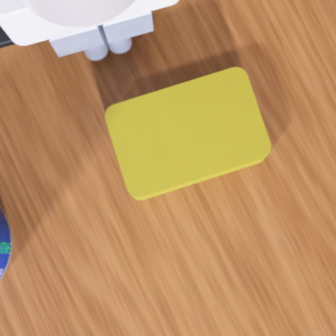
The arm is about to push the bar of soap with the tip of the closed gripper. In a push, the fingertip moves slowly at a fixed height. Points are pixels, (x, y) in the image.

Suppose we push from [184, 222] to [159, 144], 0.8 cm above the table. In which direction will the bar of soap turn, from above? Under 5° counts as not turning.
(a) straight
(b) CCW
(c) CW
c
